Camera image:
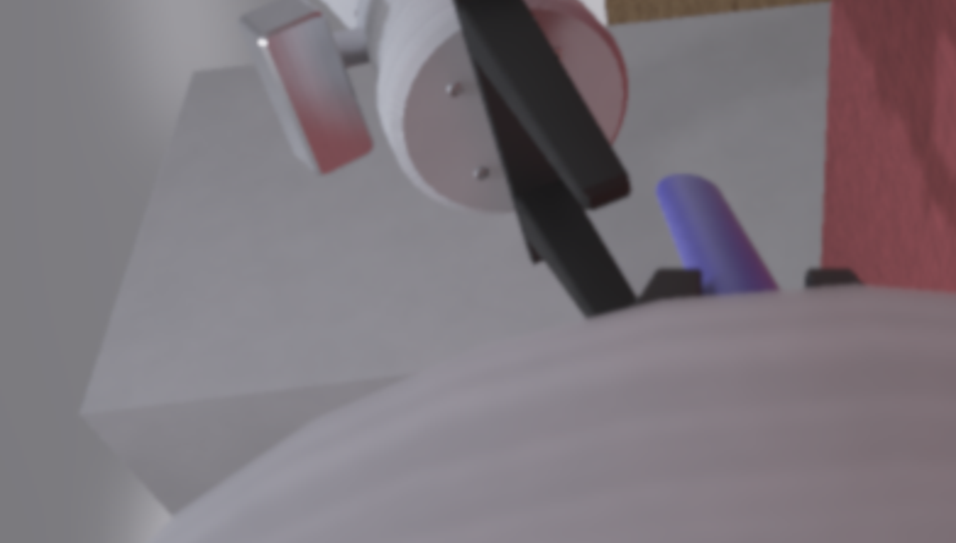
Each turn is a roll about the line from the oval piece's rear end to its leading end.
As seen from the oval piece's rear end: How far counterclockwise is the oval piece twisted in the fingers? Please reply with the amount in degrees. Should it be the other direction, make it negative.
-17
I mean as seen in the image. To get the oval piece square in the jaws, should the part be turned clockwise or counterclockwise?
Counterclockwise
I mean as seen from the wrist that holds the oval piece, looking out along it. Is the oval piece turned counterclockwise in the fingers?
No
